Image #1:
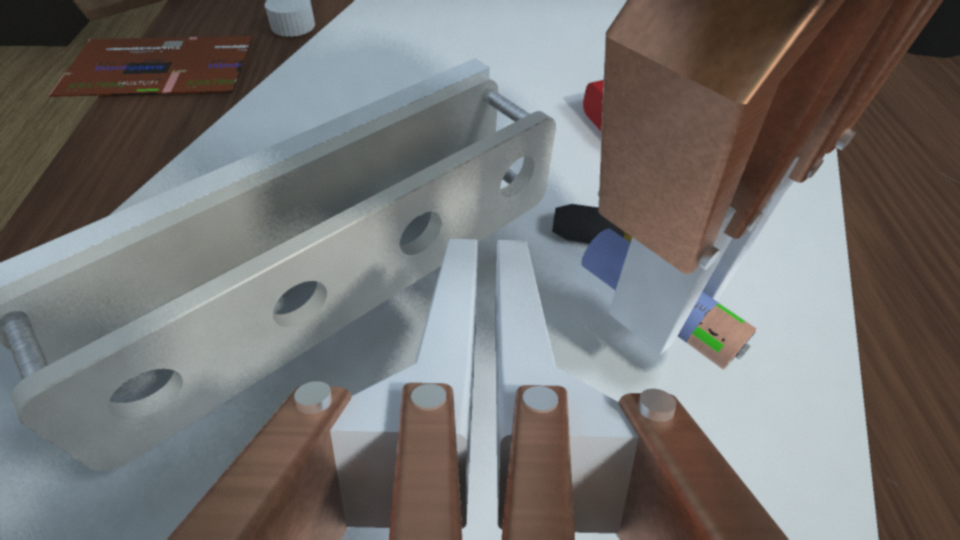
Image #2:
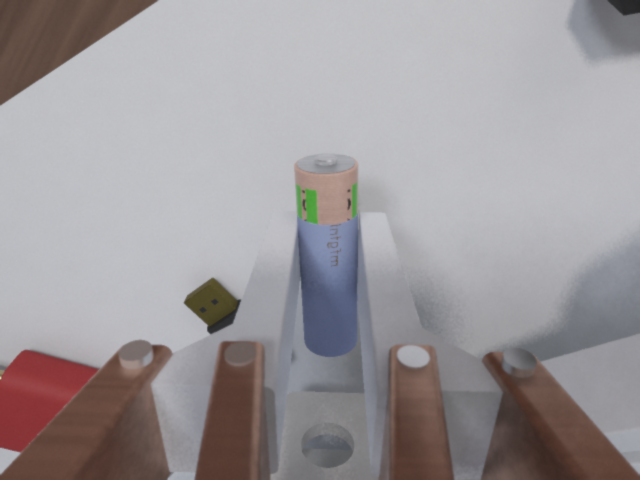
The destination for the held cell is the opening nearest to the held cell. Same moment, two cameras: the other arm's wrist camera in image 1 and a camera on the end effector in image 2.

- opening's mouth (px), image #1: (517, 177)
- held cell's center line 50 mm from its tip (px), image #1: (741, 350)
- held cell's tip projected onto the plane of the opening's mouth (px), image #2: (328, 431)
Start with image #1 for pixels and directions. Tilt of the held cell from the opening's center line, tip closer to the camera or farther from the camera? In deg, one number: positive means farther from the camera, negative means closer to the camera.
-2
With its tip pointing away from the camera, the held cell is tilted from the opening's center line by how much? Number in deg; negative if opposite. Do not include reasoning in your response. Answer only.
-2
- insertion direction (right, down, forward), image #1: [-0.66, -0.59, 0.46]
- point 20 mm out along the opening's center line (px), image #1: (561, 209)
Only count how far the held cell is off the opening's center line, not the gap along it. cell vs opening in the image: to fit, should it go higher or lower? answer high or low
high
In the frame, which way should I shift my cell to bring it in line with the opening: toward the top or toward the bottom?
top
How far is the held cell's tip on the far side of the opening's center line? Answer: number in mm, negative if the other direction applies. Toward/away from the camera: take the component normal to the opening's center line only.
3.4
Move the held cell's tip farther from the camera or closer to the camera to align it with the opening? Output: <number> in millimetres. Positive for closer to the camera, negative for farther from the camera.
3.4
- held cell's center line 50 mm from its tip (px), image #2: (326, 162)
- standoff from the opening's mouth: 35.7 mm
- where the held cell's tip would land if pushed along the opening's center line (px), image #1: (516, 187)
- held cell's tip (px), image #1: (595, 247)
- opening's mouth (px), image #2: (327, 444)
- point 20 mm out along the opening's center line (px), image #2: (328, 395)
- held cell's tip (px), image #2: (330, 339)
